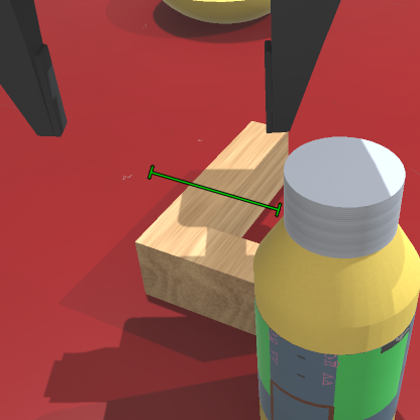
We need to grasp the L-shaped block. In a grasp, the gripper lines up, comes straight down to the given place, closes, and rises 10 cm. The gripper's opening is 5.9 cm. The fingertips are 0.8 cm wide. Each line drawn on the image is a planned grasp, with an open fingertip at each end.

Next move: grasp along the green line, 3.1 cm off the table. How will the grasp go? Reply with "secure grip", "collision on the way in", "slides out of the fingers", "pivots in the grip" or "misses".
misses
